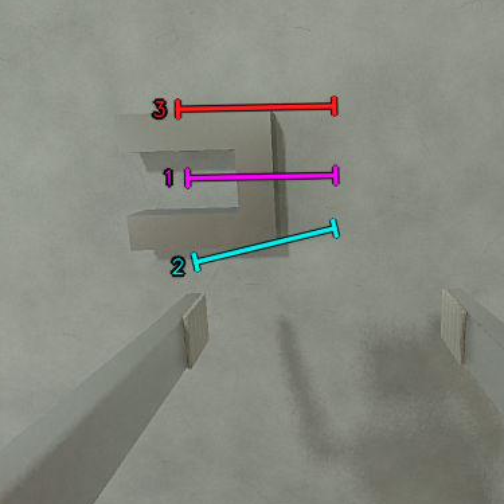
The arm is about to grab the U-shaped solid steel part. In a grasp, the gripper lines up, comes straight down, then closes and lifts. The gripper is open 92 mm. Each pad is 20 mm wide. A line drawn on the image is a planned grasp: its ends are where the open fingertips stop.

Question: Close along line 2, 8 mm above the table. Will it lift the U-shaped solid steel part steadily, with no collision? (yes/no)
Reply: no
